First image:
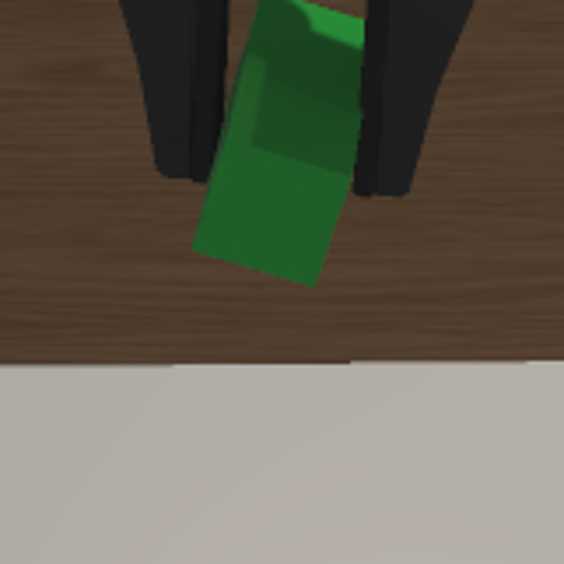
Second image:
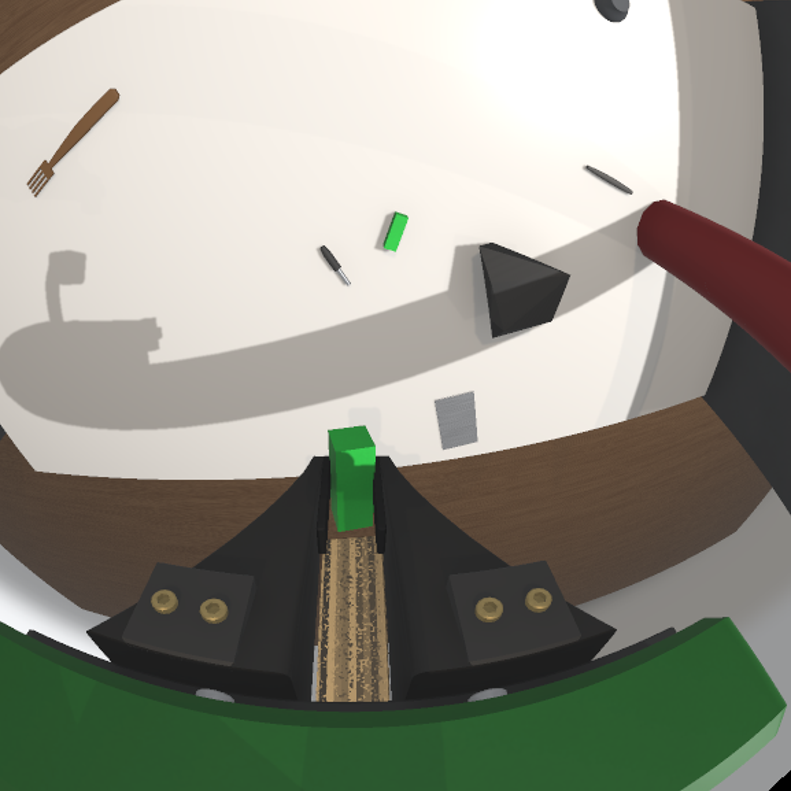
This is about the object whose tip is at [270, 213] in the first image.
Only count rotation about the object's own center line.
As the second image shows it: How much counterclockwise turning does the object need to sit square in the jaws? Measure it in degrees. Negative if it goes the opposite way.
-13
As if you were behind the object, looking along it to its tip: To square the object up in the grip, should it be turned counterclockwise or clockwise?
clockwise
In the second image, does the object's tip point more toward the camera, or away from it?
away
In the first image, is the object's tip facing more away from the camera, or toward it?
toward
